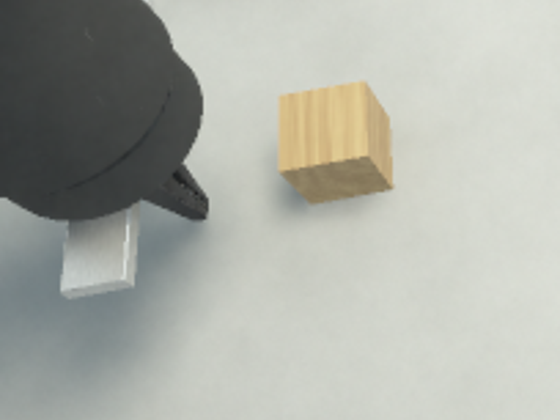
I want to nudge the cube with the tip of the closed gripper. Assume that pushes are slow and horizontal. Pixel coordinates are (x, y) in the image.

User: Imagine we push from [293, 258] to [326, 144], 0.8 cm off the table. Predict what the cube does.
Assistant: It slides, and turns clockwise by about 40° (seen from above).
